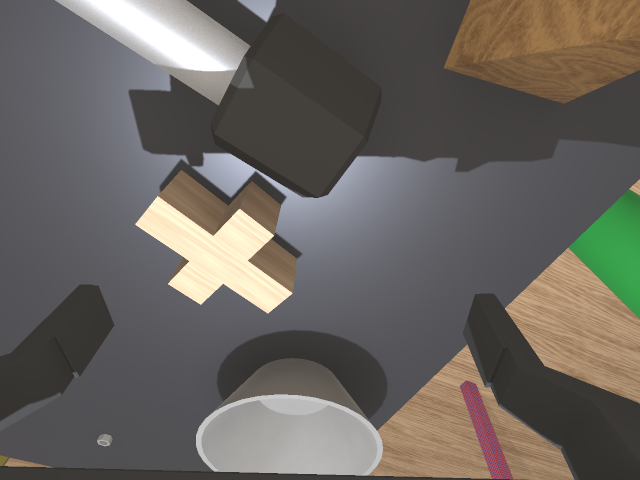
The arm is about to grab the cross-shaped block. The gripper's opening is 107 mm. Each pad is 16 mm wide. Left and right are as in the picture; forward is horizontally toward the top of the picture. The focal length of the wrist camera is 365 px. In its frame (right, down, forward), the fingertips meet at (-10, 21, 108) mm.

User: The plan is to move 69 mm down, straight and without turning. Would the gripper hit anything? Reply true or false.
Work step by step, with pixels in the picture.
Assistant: Path of the gripper's tip: (287, 309) to (301, 203)
Height above the table: 89 mm to 20 mm
After 61 mm, a finger hits the cross-shaped block at (178, 225).
Answer: true
